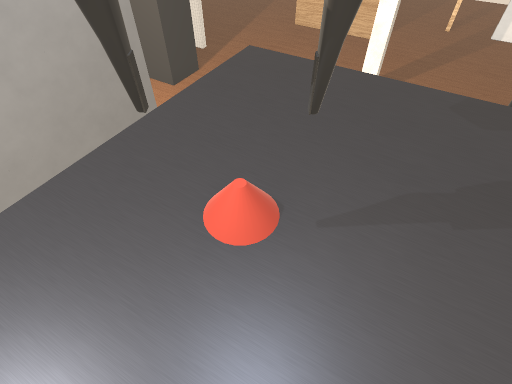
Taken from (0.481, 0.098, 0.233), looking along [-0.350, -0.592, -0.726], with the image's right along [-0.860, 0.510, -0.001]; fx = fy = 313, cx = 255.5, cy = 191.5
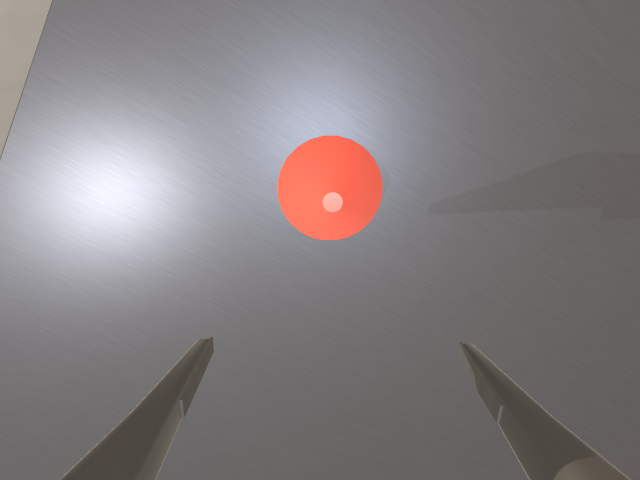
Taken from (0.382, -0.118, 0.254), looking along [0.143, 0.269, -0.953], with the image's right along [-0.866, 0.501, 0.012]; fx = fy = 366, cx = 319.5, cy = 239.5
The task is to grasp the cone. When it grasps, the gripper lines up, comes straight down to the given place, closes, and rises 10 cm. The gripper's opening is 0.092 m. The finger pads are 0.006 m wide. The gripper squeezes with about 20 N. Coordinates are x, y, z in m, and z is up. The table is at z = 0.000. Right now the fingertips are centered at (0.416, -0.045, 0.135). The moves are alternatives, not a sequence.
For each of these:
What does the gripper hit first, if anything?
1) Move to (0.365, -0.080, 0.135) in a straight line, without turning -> Nothing
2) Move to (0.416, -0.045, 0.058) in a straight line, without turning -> Nothing
